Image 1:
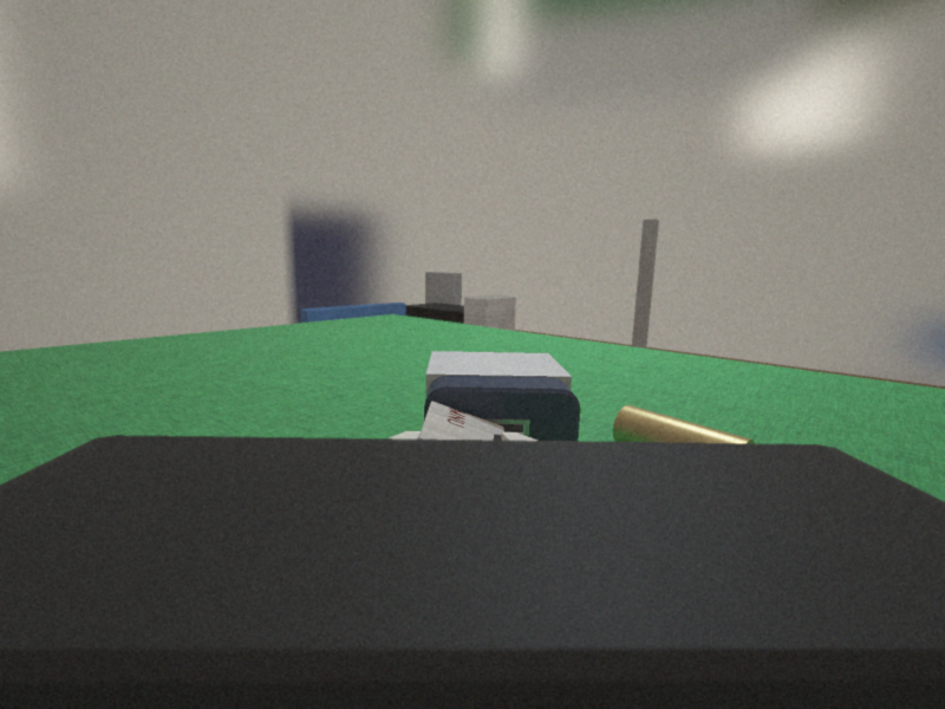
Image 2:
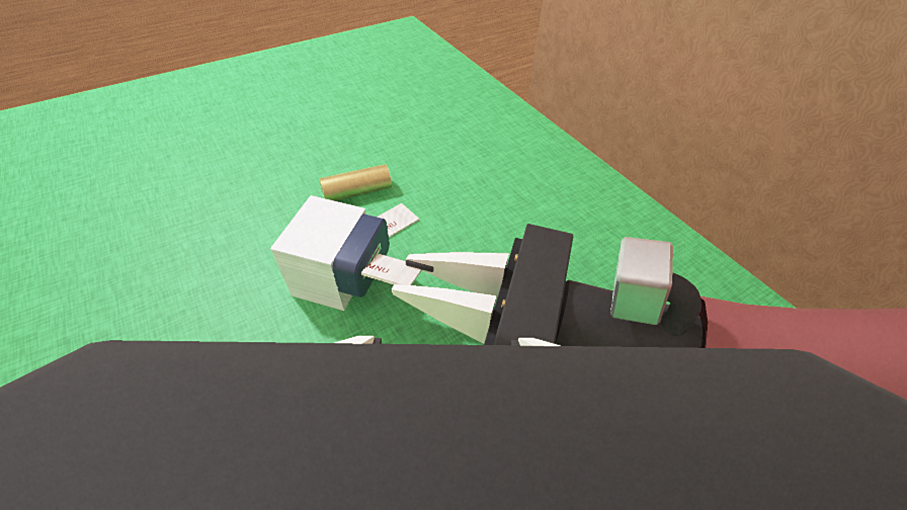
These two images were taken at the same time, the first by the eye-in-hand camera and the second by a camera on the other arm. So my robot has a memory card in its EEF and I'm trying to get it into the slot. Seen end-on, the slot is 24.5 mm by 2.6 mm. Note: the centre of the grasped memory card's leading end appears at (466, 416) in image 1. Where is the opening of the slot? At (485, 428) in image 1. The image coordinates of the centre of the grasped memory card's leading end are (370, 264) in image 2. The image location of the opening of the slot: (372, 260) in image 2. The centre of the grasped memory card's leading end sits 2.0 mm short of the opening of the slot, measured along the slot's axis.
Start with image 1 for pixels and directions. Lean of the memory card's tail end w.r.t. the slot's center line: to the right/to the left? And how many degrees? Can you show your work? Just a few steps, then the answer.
Leading end at (466, 416)
10 mm back along its center line: (465, 427)
If it were straight, that would be at (467, 427)
The difference has a component of 1.4 px to the left
At about 3.4 px/mm, that's 1.4 / 3.4 = 0.4 mm
Its tail end leans asin(0.4 / 10) = 2° that way, so its leading end points to the right
=> Left, 2°
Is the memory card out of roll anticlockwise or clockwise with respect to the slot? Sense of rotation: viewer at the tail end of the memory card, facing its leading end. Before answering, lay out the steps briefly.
Across its leading end, its midline runs from (430, 403) to (502, 429)
Matched to the slot, that would run from (428, 415) to (504, 417)
So it's rolled about 19° clockwise
=> Clockwise
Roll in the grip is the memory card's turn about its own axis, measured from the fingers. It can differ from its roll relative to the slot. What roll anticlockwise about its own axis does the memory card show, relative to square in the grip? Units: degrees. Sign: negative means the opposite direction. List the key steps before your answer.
Across its leading end, its midline runs from (430, 403) to (502, 429)
Square in the fingers, that would run from (428, 415) to (504, 417)
So it's rolled about 19° clockwise
=> -19
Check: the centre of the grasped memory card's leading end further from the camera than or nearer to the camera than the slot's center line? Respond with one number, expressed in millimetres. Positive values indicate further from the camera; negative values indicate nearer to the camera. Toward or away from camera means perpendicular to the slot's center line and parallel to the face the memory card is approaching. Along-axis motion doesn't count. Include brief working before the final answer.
Image 1: leading end at (466, 416), slot at (485, 428)
Image 2: leading end at (370, 264), slot at (372, 260)
Let g be the gap along the axis, d the offset away from image 1's camera, and s the offset to the right in image 1
s ≈ -5.6 mm
In image 1 it looks -4.7 mm out along the axis: 0.36 g + 0.93 d + 0.05 s = -4.7
In image 2 it looks -0.6 mm out along the axis: 0.94 g + 0.3 d + 0.15 s = -0.6
Solving: g = 2.0 mm, d = -5.5 mm
=> -5.5
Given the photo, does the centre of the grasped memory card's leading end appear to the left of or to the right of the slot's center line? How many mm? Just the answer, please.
Left, 5.6 mm
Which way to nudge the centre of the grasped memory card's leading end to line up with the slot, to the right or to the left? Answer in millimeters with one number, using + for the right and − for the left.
+5.6
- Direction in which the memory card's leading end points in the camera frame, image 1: [0.02, -0.17, 0.99]
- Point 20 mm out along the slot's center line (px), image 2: (400, 267)
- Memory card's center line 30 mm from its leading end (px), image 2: (413, 276)
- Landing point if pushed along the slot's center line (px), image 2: (367, 263)
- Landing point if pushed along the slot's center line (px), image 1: (466, 414)
